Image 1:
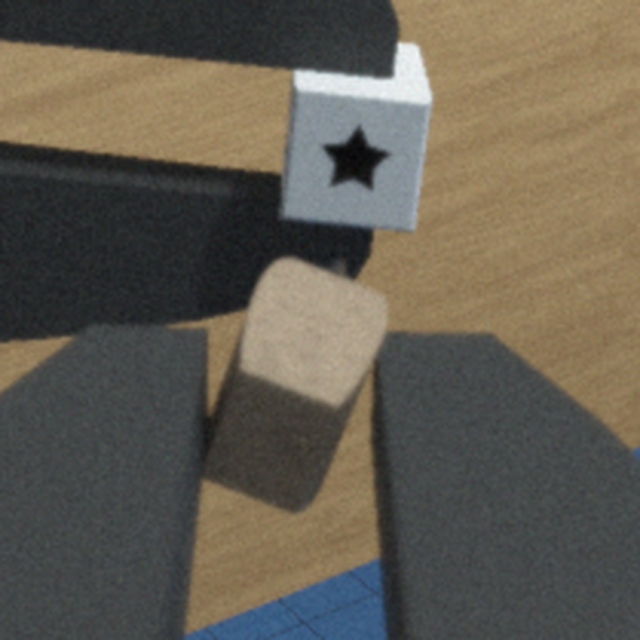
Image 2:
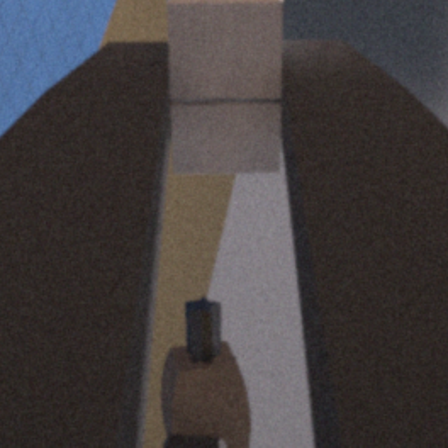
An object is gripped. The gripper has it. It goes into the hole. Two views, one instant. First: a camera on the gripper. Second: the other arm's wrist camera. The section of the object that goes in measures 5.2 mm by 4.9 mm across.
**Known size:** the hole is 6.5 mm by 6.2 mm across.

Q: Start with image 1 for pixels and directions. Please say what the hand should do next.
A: Swing the object's tail end 8 degrees right, pivoting on its tip. Turn it 13 degrees counterclockwise, as seen from its tail end. Shift the object 3 mm right and 3 mm towards the camera. Then guide it straight in.
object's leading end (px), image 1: (332, 284)
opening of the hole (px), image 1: (355, 160)
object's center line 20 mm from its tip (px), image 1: (293, 379)
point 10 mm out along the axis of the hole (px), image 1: (357, 192)
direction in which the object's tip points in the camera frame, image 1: [0.16, -0.24, 0.96]
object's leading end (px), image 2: (202, 304)
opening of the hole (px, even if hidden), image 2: (226, 150)
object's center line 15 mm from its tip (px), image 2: (204, 389)
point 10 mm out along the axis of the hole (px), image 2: (226, 214)
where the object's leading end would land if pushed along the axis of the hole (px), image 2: (198, 158)
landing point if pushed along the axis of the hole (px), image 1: (329, 193)
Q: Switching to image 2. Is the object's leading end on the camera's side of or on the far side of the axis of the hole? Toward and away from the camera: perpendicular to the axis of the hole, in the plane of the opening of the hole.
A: camera's side
